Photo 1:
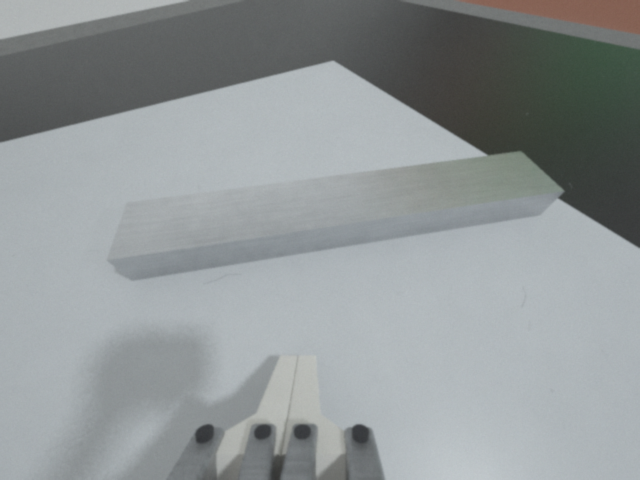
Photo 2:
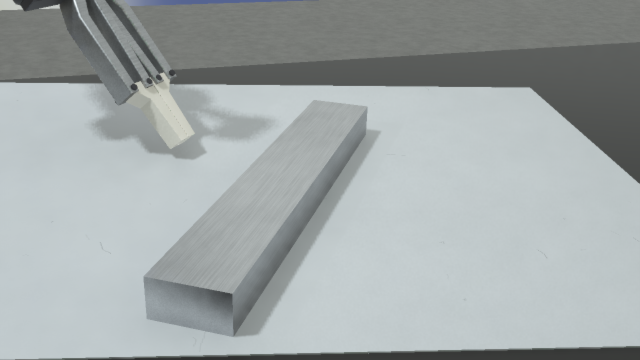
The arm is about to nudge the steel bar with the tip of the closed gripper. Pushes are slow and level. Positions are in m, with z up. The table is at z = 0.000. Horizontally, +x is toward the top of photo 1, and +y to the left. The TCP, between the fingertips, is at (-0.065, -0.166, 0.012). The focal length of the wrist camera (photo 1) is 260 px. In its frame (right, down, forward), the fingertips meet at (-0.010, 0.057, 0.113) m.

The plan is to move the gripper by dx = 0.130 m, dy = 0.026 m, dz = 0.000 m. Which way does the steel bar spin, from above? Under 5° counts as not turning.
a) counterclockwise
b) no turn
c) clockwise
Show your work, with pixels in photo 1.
The push goes from (298, 370) to (272, 174).
In photo 1, it goes mostly up.
The center of mass is at (347, 209).
The push's line passes left of the center of mass.
Pushing up, left of the center of mass, turns it clockwise.
Answer: c

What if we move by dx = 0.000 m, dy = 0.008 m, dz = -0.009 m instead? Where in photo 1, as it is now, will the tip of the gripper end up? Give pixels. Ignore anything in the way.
(281, 374)

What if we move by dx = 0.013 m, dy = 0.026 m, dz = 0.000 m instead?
(242, 340)

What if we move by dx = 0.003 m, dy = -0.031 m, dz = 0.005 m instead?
(370, 359)

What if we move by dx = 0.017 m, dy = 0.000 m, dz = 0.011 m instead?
(298, 323)

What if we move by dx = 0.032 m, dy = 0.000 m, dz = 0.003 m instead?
(300, 298)

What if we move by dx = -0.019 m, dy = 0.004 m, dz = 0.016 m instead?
(280, 421)

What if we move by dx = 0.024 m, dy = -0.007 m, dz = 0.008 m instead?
(313, 311)
